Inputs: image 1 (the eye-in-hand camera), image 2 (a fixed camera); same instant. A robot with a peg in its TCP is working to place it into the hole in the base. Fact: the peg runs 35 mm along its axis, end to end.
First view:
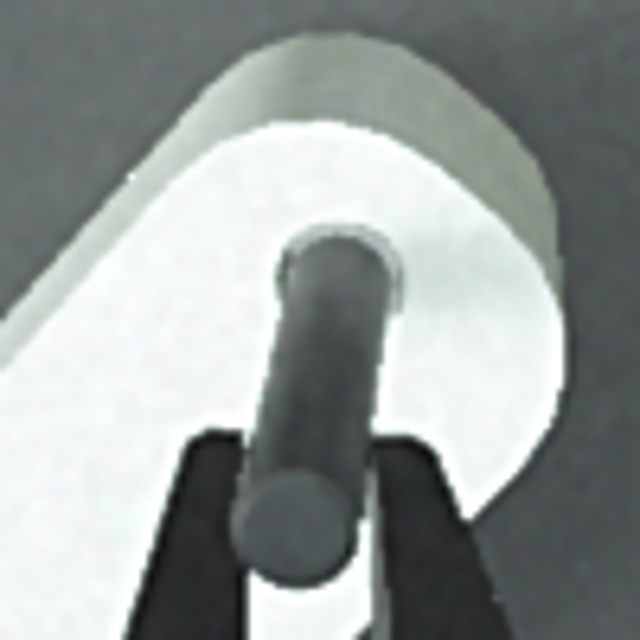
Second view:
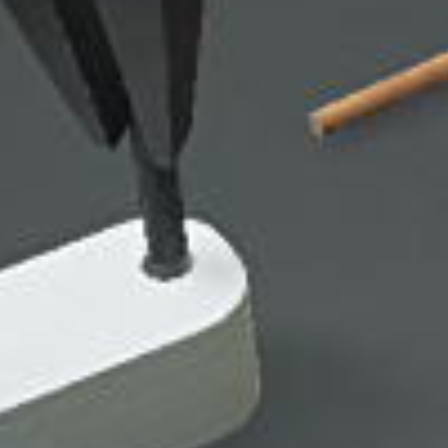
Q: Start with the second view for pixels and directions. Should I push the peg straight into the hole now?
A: Yes. It's lined up and straight, so guide it straight in.
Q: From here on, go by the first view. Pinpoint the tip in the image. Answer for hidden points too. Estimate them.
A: [340, 281]
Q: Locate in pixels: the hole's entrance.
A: [340, 284]
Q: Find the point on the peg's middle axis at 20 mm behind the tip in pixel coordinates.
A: [316, 410]
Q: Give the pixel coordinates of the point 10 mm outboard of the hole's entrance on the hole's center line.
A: [329, 344]
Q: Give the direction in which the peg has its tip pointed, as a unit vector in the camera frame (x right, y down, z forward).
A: [0.12, -0.23, 0.97]
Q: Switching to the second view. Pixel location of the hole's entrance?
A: [167, 263]
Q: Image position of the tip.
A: [168, 254]
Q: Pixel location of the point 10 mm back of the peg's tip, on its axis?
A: [161, 200]
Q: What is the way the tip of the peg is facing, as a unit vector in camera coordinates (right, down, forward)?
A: [0.12, 0.89, 0.44]
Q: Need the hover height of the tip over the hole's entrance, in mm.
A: 1.1
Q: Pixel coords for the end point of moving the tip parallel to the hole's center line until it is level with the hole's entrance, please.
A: [169, 260]
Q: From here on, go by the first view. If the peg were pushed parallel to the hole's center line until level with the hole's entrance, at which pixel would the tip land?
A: [341, 274]
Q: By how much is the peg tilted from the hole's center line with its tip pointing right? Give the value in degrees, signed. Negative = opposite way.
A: +0.1
